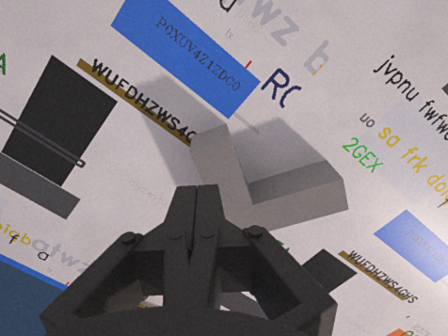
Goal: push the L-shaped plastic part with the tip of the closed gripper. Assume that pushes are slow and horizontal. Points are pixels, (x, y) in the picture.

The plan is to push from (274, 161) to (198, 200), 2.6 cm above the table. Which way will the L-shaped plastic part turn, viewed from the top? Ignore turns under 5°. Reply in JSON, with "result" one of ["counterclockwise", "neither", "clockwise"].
{"result": "counterclockwise"}
